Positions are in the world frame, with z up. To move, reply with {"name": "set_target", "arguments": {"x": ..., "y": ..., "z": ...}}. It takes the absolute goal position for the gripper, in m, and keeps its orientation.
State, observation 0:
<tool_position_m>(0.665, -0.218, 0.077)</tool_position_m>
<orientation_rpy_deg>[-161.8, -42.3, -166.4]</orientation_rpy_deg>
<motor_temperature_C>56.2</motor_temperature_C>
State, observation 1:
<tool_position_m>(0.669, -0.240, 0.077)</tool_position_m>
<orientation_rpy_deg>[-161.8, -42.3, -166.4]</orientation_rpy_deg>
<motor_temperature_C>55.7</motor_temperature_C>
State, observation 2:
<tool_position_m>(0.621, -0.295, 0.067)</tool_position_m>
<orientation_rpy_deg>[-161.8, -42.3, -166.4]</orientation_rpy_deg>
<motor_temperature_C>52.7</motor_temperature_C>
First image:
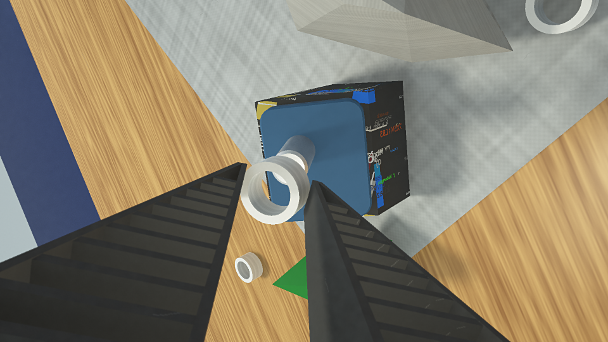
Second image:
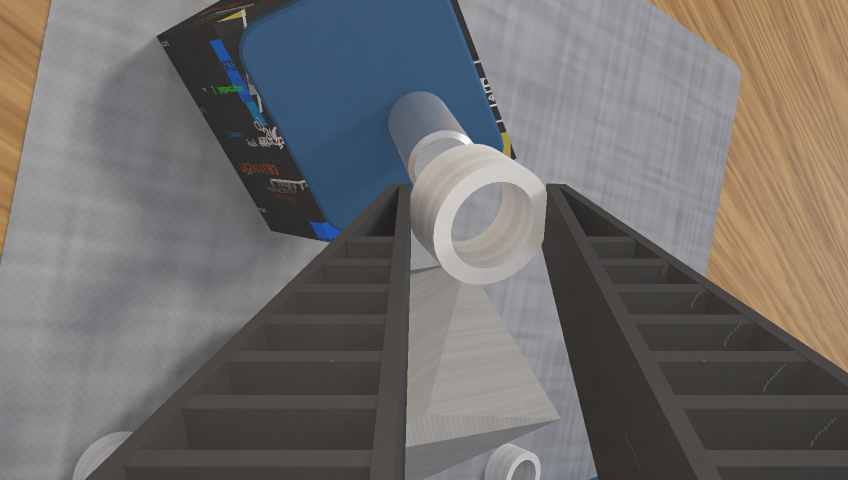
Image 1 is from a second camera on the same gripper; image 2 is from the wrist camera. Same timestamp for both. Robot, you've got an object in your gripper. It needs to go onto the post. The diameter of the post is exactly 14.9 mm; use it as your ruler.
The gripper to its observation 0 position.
{"name": "set_target", "arguments": {"x": 0.665, "y": -0.218, "z": 0.077}}
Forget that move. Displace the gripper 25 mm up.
{"name": "set_target", "arguments": {"x": 0.621, "y": -0.295, "z": 0.092}}
